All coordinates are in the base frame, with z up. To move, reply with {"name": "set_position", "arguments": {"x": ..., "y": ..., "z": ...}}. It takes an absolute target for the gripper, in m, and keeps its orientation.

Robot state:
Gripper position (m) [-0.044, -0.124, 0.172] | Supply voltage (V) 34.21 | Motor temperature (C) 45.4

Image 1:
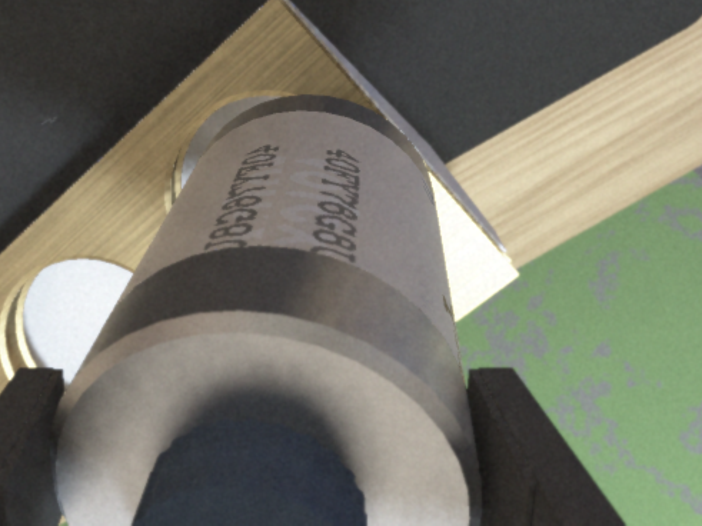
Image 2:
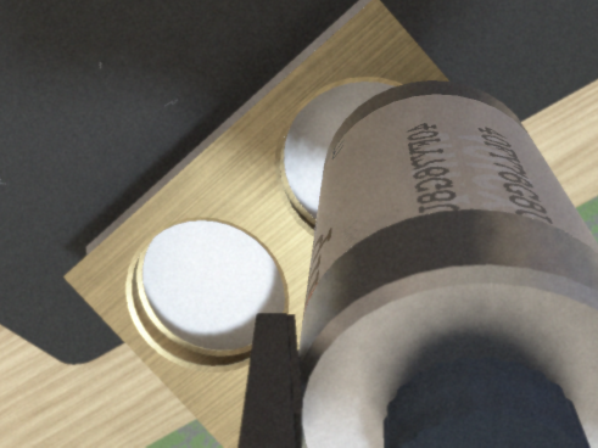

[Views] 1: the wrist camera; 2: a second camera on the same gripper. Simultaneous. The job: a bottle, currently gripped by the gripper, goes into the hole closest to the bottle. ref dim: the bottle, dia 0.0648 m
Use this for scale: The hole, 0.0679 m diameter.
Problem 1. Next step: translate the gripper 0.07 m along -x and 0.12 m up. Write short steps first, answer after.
Now at [-0.044, -0.124, 0.172]
Move by [-0.070, 0.000, 0.120]
x: -0.044 - 0.070 = -0.114
y: -0.124 + 0.000 = -0.124
z: 0.172 + 0.120 = 0.292
Answer: {"name": "set_position", "arguments": {"x": -0.114, "y": -0.124, "z": 0.292}}
